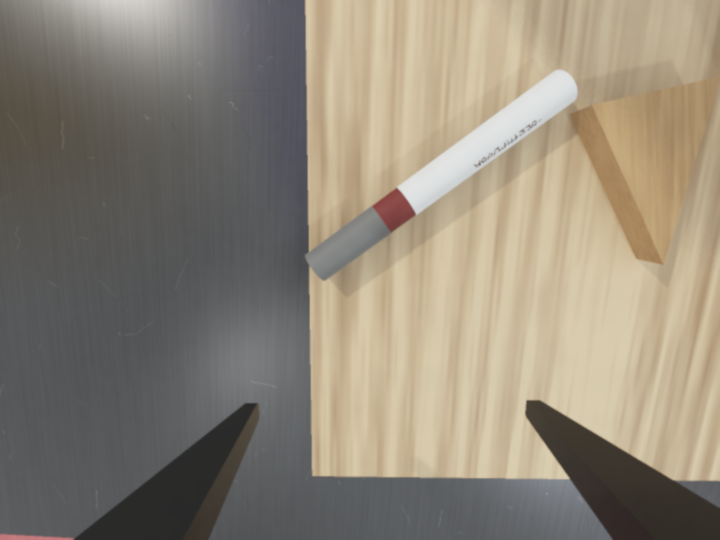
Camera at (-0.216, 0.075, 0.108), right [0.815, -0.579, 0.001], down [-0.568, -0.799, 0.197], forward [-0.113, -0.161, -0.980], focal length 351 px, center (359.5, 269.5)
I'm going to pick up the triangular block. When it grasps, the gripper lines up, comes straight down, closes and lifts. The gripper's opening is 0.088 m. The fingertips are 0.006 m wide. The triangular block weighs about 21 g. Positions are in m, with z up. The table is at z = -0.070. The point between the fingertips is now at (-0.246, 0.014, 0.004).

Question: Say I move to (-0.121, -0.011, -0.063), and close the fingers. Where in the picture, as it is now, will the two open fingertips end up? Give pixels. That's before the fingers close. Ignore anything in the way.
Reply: (530, 232) and (711, 230)

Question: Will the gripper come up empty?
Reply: No

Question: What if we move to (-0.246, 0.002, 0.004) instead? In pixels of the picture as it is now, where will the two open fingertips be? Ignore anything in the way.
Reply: (281, 436) and (543, 433)

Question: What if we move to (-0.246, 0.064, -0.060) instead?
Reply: (231, 256) and (412, 254)

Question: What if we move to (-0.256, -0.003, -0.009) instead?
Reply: (275, 436) and (508, 434)

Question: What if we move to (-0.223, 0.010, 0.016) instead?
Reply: (316, 400) and (619, 397)

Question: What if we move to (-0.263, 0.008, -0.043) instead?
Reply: (267, 377) and (454, 375)
